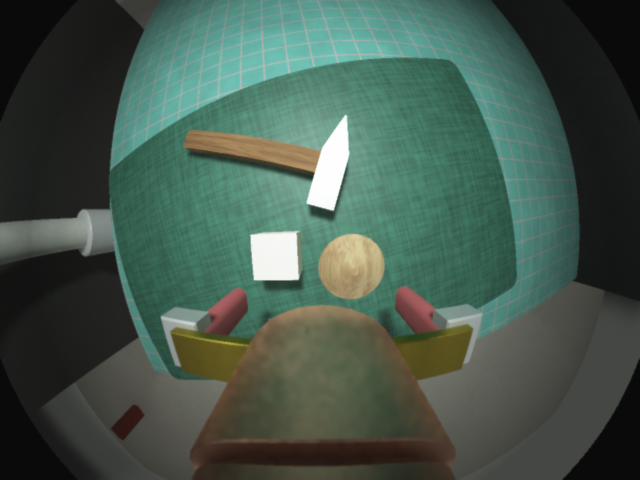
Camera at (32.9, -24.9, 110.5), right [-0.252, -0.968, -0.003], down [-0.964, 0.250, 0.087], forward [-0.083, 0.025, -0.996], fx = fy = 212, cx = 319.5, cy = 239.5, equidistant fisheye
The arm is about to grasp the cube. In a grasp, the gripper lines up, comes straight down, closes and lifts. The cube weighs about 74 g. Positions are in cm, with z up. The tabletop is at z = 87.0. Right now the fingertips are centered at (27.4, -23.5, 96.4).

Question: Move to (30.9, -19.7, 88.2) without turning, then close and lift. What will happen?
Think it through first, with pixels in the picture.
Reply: Open fingertips: (232, 251) and (329, 251)
Their height above the table: 1.2 cm
Way in: clear.
The fingers overlap it by 3.1 cm from their tips.
Width at the pads: 4.3 cm
Once gripped, the pads press on it head-on.
Weight: about 74 g
Center of mass: (278, 253), 0.1 cm horizontally from the middle of where it's gripped
The pads can hold that.
Answer: It's held firmly, and lifts cleanly.

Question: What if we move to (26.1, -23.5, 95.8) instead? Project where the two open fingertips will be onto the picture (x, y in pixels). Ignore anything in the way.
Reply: (255, 314) and (394, 312)

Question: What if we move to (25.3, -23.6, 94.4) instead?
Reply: (265, 315) and (392, 313)
